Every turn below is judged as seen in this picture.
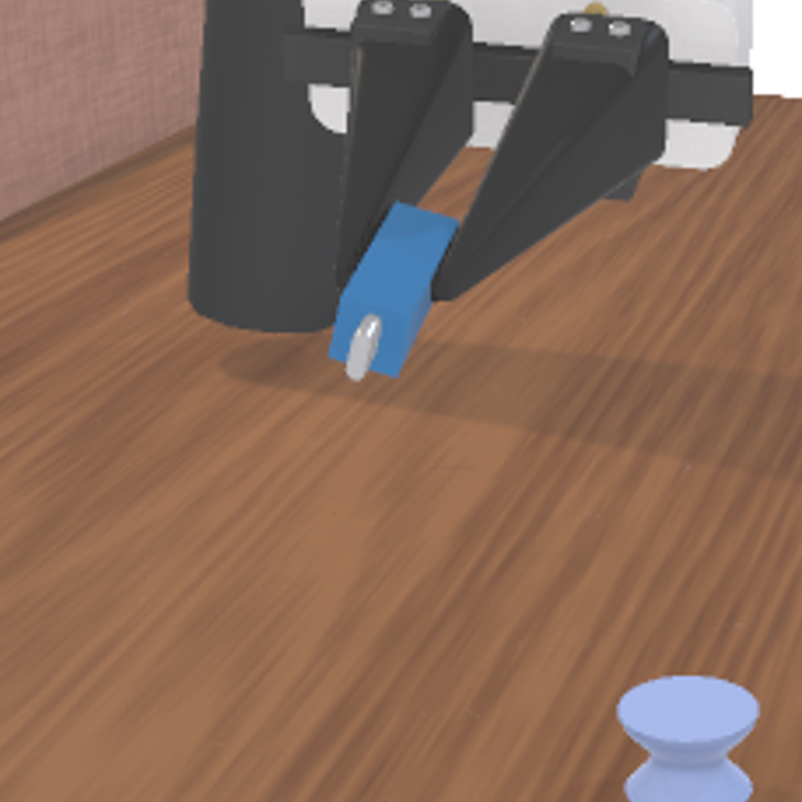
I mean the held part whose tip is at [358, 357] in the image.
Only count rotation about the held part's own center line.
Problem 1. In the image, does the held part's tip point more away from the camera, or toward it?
Toward
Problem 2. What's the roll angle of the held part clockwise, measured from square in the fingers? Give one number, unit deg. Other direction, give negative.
13
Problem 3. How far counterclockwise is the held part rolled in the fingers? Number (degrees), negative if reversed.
-13
